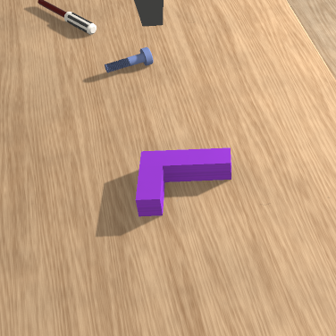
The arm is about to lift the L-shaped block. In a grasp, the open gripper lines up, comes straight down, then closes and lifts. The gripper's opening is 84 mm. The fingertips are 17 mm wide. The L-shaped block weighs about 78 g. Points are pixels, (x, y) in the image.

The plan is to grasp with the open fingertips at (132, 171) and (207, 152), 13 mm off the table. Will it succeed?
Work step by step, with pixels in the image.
Way in: a finger hits the L-shaped block at (209, 148).
Answer: No
